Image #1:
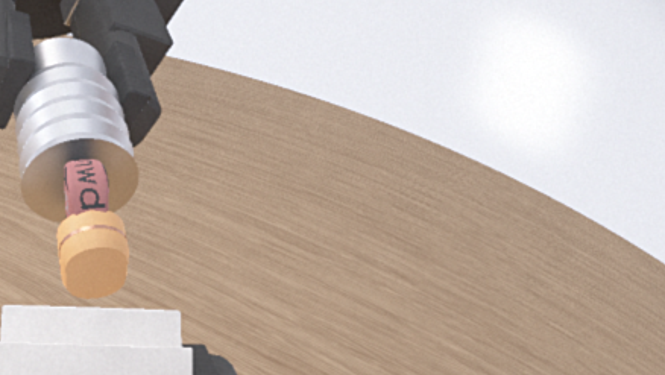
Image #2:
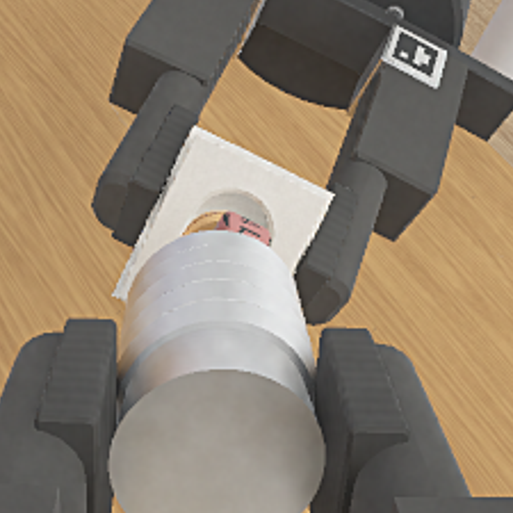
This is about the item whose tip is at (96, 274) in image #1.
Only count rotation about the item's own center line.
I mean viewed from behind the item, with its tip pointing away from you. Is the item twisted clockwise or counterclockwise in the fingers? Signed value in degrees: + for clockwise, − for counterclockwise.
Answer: 25.3

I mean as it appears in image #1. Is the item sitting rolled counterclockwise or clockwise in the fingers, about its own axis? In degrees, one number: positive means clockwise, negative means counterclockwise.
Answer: -25.3

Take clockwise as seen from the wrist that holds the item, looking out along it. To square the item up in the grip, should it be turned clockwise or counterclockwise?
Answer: counterclockwise

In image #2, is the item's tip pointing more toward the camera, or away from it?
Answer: away
